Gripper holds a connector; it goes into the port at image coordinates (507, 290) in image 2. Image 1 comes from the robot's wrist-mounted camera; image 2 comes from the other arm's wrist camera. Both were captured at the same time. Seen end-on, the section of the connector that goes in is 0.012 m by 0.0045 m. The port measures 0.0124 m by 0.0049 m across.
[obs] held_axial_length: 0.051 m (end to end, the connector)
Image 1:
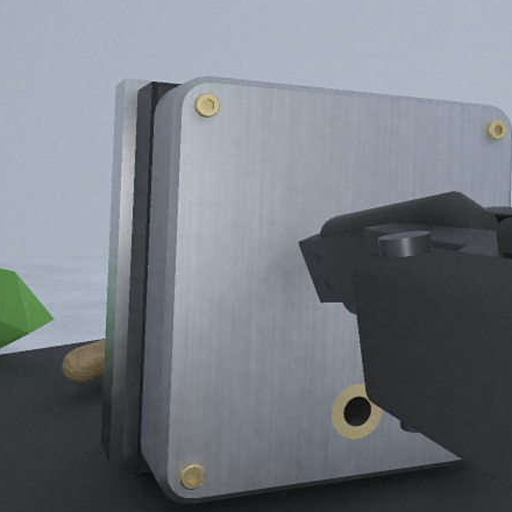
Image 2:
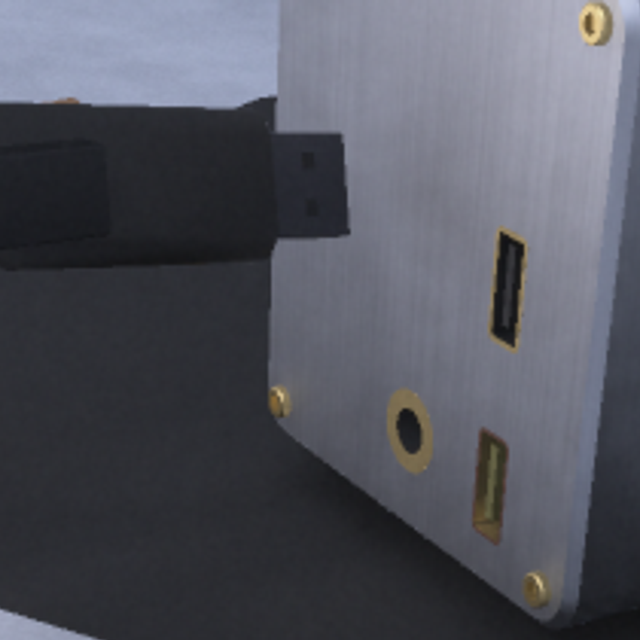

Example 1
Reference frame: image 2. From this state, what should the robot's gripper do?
Tilt the connector's rear end 5.0° down in the image and 8.4° farther from the camera, pivoting on its tip. Turn it 21.4° clockwise, as seen from its rear end. Shift the connector 14 mm down in the image and 25 mm closer to the camera. Then guide it straight in.

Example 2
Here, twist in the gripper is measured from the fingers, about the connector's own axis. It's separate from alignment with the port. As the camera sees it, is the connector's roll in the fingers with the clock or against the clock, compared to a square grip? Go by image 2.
against the clock

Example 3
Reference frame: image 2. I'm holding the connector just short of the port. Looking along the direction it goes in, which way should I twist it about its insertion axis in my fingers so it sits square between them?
Clockwise

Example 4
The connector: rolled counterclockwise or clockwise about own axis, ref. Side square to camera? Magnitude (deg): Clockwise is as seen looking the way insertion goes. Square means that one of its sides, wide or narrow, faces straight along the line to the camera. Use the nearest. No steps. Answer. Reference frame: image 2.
Counterclockwise, 4.9°

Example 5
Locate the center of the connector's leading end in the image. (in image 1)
[319, 268]

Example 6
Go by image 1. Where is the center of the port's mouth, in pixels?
[441, 283]

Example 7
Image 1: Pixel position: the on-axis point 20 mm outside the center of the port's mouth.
[493, 294]

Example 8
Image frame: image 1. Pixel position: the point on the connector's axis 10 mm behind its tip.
[344, 265]

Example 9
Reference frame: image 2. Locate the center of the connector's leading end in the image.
[336, 186]

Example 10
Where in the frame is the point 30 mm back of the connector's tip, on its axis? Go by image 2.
[124, 186]

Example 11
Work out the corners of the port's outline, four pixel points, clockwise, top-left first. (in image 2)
[500, 230], [524, 244], [515, 348], [491, 334]

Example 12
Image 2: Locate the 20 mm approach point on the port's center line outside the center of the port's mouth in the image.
[357, 314]

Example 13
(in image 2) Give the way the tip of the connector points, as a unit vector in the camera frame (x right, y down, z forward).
[0.74, -0.17, 0.65]

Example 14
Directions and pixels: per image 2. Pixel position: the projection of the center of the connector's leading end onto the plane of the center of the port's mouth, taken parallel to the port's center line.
[375, 181]

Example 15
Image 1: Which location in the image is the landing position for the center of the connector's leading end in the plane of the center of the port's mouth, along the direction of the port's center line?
[308, 265]

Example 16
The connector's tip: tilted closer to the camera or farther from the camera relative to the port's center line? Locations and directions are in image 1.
Closer

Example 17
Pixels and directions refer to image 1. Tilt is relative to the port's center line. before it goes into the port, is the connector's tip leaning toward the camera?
yes

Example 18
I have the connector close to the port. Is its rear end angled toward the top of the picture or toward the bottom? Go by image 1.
Top
